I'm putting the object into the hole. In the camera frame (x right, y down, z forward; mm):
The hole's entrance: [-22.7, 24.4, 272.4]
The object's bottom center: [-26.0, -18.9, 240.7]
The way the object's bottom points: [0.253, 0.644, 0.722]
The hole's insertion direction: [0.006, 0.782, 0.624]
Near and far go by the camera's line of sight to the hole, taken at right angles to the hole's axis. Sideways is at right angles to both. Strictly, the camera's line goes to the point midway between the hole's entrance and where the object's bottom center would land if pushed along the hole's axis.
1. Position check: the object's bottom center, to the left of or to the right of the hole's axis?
Left
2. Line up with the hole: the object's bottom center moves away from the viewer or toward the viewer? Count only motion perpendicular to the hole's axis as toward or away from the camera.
Toward
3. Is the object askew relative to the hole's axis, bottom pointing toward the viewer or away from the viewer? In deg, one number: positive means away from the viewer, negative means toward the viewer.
7.8
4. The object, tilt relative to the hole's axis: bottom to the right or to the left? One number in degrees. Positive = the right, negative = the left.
15.4
